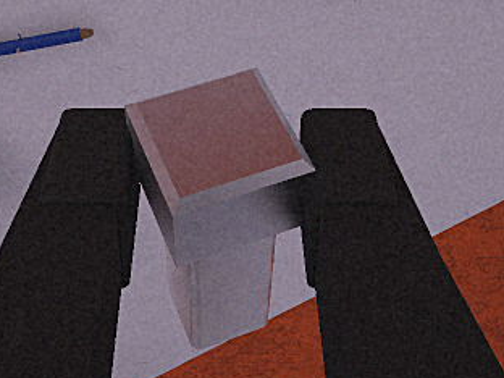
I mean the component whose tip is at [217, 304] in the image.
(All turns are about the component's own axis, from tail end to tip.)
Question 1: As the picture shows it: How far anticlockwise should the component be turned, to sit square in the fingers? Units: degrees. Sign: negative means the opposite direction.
-21
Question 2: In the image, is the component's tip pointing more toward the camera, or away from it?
away
